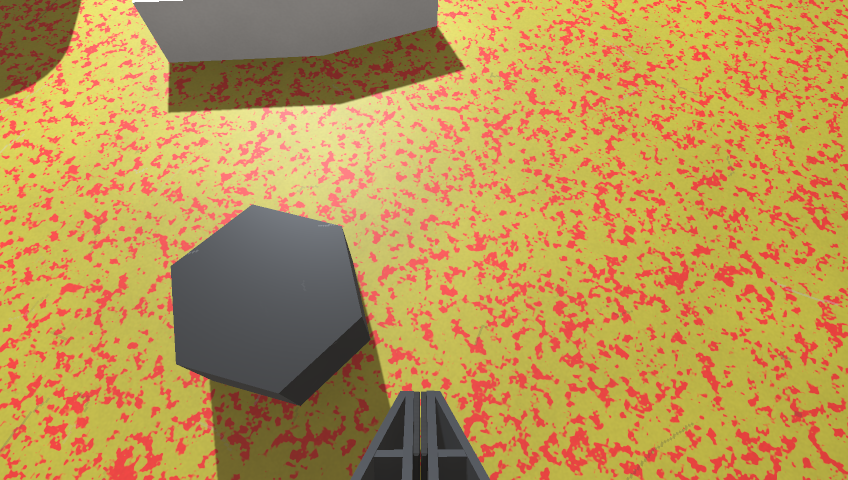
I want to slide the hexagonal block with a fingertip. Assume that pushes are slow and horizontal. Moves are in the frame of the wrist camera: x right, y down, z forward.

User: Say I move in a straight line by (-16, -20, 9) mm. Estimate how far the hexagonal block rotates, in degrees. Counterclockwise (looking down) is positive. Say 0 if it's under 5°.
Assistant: 17

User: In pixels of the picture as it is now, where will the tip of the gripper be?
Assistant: (350, 318)
